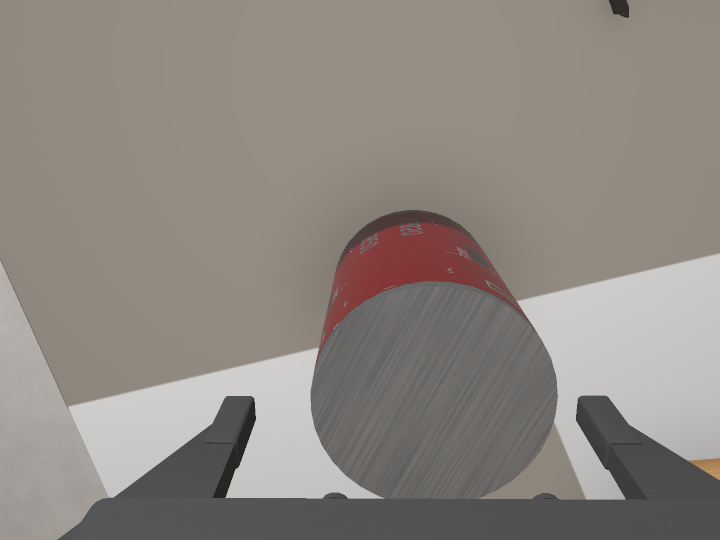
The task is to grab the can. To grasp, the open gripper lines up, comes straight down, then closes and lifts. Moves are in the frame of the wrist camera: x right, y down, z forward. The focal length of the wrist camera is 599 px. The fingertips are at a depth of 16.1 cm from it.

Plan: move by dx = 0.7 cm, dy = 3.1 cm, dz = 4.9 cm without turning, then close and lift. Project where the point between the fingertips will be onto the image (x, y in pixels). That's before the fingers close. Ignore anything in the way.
(420, 465)

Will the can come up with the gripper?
No.

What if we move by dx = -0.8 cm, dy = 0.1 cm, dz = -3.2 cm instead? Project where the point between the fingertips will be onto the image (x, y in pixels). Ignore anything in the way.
(392, 449)

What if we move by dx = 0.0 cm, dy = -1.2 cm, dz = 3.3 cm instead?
(405, 348)

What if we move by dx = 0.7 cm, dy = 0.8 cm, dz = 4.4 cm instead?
(422, 401)

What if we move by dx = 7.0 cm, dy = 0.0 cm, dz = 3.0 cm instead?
(625, 387)

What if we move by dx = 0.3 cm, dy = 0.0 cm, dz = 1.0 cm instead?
(422, 400)

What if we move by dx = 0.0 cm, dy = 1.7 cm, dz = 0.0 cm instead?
(414, 472)

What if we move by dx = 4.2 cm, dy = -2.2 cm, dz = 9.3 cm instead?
(494, 306)
